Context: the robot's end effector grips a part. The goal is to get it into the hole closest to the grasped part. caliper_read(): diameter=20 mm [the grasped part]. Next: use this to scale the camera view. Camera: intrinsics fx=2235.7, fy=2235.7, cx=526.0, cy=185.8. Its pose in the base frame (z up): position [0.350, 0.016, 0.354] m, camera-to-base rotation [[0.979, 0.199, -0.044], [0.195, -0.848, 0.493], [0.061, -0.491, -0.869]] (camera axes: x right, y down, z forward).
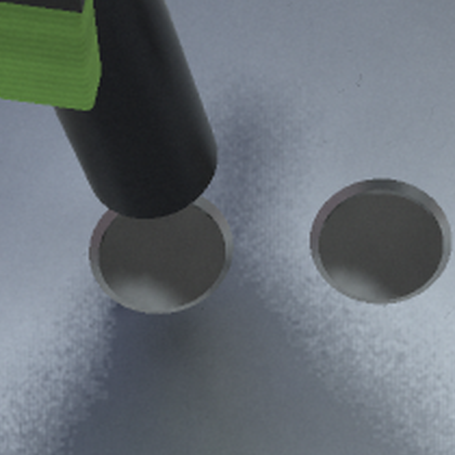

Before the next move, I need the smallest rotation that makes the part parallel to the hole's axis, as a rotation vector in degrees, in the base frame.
[-2, 7, 0]

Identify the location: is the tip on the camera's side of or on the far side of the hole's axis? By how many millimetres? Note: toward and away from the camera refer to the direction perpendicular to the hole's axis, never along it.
Camera's side, 0.3 mm

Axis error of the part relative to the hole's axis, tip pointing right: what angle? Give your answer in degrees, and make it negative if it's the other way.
6.9

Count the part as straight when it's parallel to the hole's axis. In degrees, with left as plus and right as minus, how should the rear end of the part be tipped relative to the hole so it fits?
-6.9°

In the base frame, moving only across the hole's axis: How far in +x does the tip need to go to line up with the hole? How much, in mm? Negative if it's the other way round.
-1.0

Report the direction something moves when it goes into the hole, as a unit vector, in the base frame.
[0.00, 0.00, -1.00]
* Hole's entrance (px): (161,249)
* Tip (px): (152,160)
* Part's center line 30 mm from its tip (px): (107,53)
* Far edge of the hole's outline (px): (152,195)
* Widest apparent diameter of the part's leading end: 133 px
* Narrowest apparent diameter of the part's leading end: 111 px
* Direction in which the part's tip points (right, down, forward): [0.06, 0.49, 0.87]
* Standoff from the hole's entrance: 28.7 mm
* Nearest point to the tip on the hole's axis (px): (145,160)
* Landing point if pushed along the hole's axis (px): (167,249)
